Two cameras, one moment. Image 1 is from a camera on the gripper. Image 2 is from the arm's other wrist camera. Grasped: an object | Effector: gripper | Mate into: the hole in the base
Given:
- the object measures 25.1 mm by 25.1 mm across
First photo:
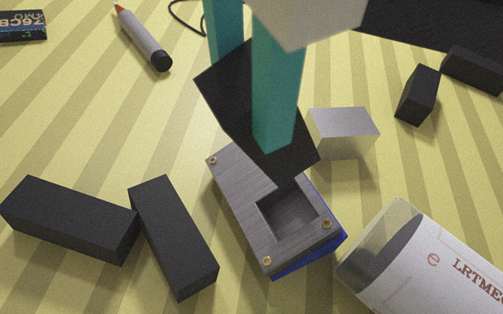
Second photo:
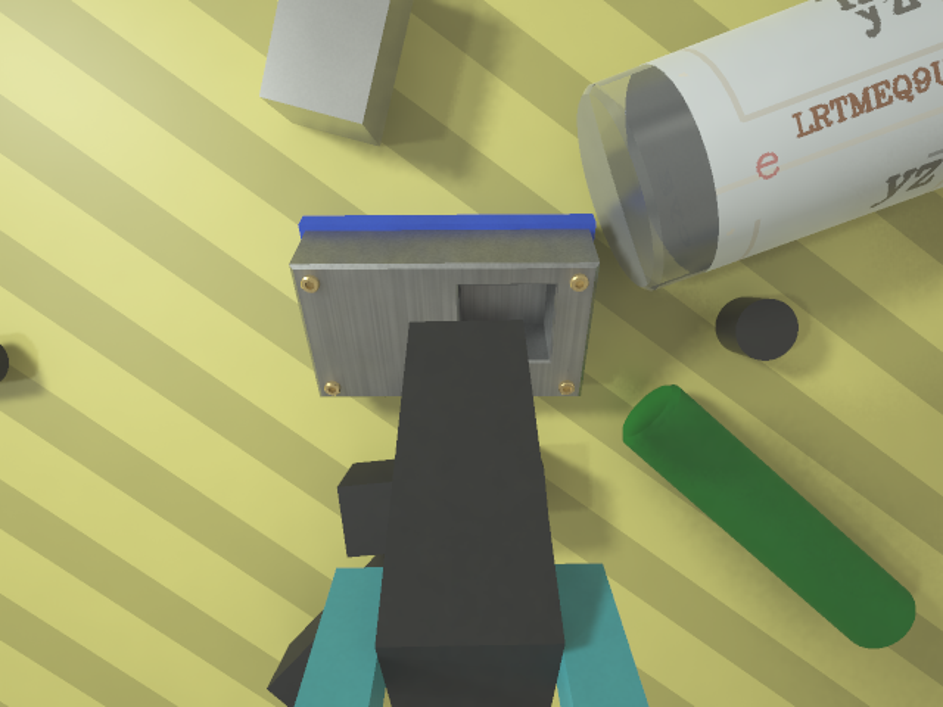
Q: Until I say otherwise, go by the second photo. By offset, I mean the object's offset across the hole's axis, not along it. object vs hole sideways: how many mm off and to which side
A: 10.5 mm, left
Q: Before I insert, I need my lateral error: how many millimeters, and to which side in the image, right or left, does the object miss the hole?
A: 10.5 mm, left
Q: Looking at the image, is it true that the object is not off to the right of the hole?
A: Yes
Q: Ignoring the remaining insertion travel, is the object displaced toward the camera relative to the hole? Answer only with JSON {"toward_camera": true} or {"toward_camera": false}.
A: {"toward_camera": true}
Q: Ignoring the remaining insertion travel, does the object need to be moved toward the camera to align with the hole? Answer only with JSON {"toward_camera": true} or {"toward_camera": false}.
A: {"toward_camera": false}
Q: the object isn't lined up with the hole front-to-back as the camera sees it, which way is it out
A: forward, toward the camera
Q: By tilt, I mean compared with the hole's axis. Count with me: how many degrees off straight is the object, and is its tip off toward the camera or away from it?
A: 3 degrees, toward the camera.
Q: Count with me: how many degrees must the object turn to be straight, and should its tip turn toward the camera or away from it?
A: 3 degrees, away from the camera.
